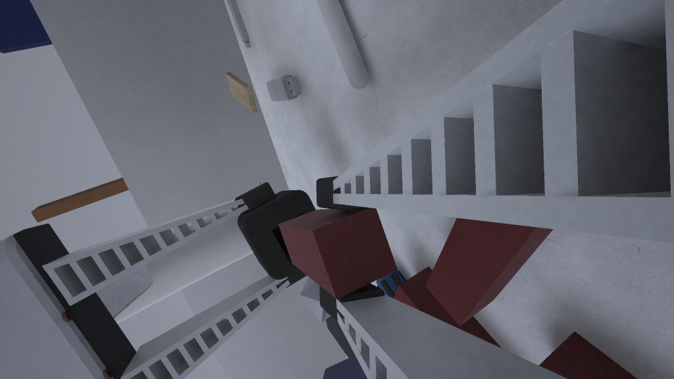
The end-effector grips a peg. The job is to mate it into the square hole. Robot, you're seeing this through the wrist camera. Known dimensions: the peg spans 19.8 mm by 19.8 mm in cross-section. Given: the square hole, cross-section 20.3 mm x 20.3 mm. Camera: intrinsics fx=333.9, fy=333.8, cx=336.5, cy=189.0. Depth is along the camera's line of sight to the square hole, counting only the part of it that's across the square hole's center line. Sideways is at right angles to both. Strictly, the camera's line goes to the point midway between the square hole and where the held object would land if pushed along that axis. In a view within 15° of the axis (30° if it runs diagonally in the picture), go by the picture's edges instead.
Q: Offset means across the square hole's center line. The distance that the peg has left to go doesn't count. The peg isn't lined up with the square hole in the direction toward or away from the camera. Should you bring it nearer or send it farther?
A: Farther
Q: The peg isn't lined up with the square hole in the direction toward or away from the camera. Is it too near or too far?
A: Too near
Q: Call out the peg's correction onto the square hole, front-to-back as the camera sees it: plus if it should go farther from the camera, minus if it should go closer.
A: +2.6 mm
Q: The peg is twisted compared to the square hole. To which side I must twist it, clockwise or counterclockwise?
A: Counterclockwise
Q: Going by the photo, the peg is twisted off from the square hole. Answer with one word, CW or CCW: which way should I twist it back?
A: CCW
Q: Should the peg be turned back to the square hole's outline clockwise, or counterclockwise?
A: counterclockwise
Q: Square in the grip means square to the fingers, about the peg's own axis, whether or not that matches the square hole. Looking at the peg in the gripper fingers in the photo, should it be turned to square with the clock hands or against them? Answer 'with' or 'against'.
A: with
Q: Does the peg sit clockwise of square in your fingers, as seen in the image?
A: No
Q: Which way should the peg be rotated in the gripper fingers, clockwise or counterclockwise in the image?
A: Clockwise
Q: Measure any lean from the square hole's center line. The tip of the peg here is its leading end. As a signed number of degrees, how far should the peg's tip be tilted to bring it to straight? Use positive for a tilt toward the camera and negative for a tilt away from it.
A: +5°
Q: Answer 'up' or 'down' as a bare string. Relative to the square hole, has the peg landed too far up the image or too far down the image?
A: up
